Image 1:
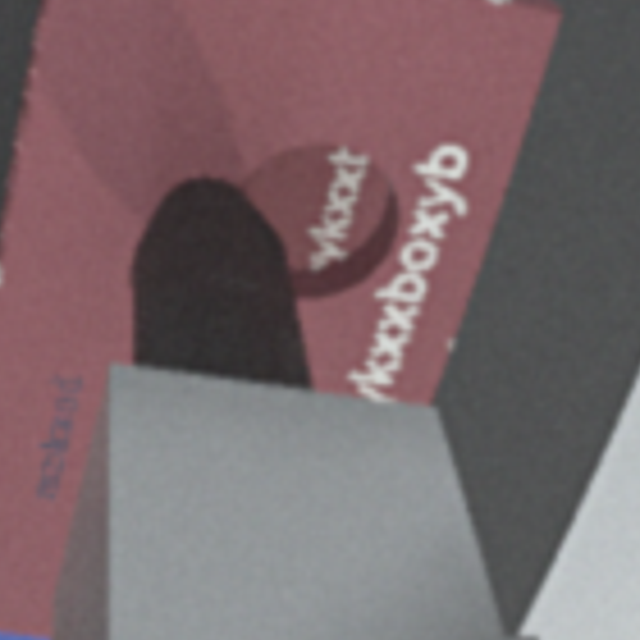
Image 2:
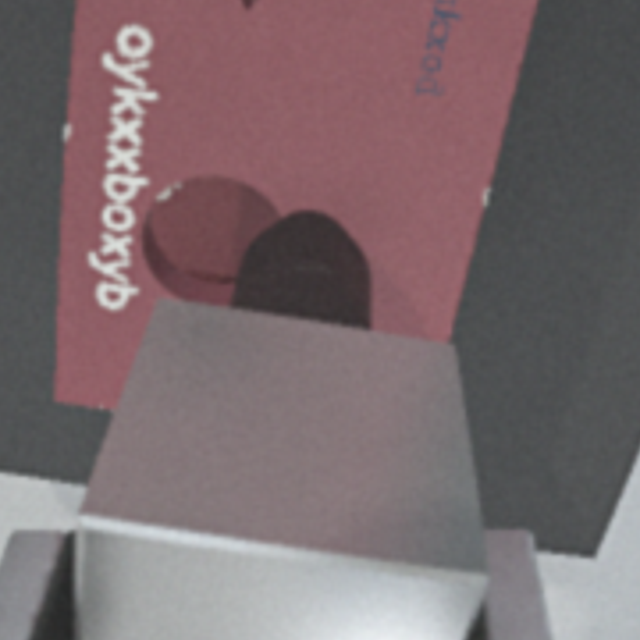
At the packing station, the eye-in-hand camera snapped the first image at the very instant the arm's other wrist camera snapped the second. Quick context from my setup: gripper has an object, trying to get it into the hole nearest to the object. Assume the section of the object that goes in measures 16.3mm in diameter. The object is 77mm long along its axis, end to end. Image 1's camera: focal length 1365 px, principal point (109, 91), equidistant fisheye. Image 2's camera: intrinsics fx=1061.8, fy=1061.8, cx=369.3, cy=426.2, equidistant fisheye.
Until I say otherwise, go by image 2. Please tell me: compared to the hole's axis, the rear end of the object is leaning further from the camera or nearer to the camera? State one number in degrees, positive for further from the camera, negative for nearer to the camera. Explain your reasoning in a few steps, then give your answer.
If it were straight, the object would be seen about 26° from end-on
It's seen about 23° from end-on
Its rear end leans 26 - 23 = 3° nearer to the camera, so its tip points further from the camera
Final answer: -3
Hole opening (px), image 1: (313, 224)
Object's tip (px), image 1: (204, 221)
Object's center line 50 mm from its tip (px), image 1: (240, 544)
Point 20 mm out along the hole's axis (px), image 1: (341, 319)
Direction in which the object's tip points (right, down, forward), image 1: [0.00, -0.43, 0.90]
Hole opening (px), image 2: (214, 244)
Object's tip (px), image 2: (308, 249)
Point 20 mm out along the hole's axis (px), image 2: (192, 321)
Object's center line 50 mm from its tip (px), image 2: (282, 471)
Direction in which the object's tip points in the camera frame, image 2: [-0.01, -0.54, 0.84]
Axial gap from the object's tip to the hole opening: 0.5 mm
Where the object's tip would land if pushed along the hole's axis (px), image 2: (308, 248)
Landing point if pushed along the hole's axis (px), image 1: (203, 218)

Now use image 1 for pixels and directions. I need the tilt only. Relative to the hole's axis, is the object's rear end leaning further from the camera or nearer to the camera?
Further
